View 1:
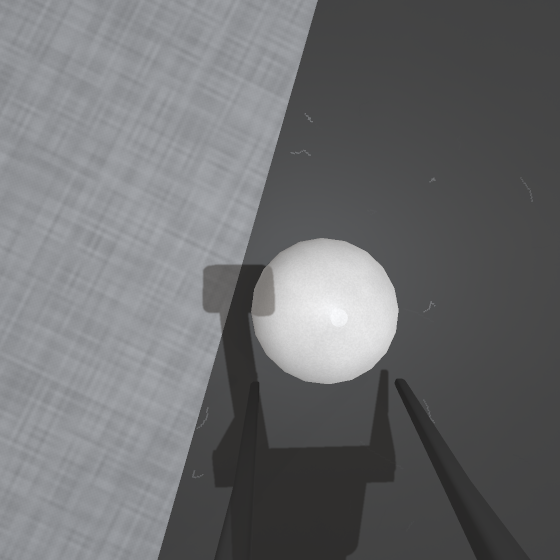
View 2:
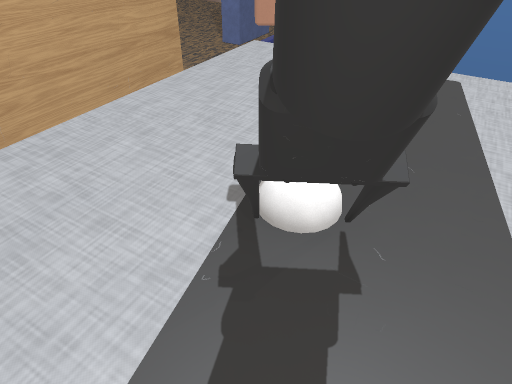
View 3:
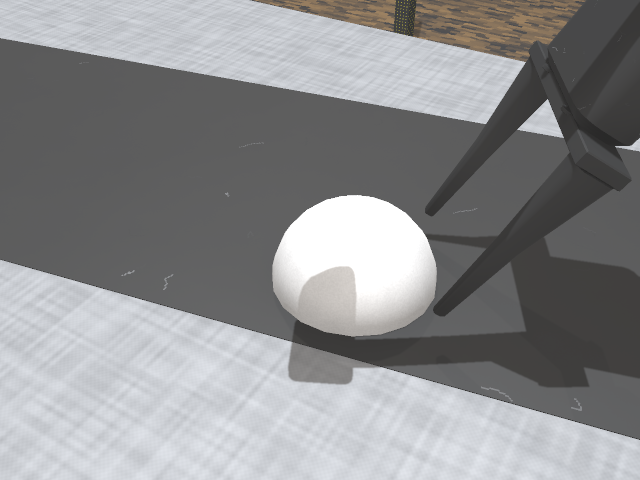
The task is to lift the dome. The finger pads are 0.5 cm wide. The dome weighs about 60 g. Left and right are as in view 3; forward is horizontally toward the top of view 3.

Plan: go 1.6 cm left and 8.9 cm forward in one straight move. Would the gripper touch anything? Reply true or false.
true
